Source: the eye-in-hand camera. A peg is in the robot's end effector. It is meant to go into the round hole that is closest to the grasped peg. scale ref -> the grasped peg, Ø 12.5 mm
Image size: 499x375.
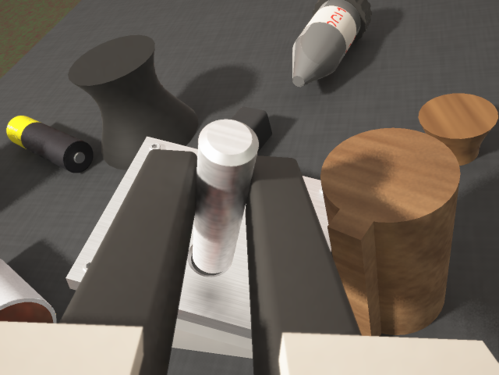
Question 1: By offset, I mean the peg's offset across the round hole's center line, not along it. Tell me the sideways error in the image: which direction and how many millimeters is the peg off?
Right, 0.8 mm
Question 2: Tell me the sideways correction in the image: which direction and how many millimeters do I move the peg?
Left, 0.8 mm
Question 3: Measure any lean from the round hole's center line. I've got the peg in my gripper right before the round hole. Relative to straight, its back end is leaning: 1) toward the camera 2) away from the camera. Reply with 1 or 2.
1
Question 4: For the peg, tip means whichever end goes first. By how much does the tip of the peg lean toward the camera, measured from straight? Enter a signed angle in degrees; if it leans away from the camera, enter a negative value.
-6°
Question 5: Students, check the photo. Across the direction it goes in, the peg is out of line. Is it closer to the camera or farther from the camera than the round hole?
Closer
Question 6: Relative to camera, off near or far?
Near
